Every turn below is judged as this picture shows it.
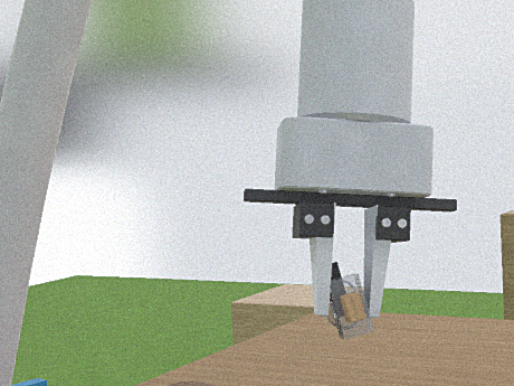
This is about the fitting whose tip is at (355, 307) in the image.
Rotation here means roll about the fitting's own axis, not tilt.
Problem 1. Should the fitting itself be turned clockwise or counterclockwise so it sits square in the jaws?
Clockwise
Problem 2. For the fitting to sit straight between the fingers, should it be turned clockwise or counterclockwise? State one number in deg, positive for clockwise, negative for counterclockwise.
18.0
